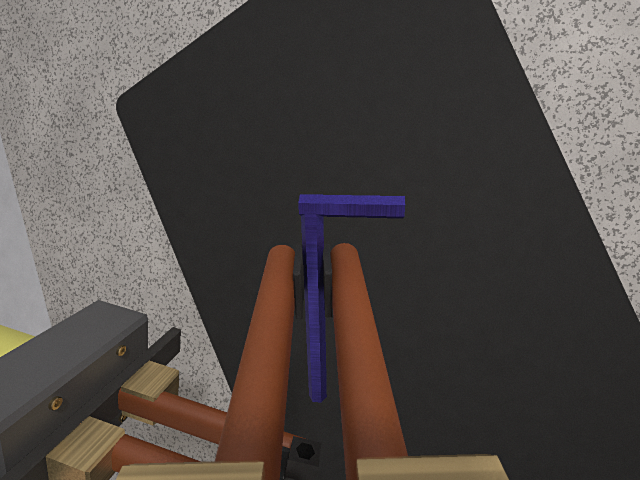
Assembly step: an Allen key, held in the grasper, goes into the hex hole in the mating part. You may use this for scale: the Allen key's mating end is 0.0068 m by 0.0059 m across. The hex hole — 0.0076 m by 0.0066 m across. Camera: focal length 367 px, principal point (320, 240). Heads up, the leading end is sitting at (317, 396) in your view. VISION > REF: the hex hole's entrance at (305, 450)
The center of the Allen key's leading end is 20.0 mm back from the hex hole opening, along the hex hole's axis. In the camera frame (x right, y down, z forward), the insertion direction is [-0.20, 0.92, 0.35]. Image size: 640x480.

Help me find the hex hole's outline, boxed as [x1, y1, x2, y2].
[296, 442, 314, 459]
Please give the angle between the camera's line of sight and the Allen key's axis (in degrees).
43
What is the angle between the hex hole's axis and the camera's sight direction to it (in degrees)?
40
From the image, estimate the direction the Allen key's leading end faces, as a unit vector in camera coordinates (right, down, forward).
[0.02, 0.91, 0.41]
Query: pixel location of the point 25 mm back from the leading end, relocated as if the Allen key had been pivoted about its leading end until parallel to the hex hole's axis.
(331, 343)
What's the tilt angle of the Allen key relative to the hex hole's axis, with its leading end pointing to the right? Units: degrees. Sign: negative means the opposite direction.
12
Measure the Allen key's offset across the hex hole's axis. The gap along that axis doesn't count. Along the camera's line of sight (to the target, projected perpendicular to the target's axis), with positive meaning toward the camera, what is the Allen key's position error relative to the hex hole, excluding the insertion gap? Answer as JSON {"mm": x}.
{"mm": -7.3}
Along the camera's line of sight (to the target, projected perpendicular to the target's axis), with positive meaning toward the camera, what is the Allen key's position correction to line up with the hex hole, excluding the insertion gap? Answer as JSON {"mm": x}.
{"mm": 7.3}
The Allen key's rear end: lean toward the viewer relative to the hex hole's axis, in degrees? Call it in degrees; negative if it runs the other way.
5
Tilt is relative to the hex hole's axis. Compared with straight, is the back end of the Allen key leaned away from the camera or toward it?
Toward the camera
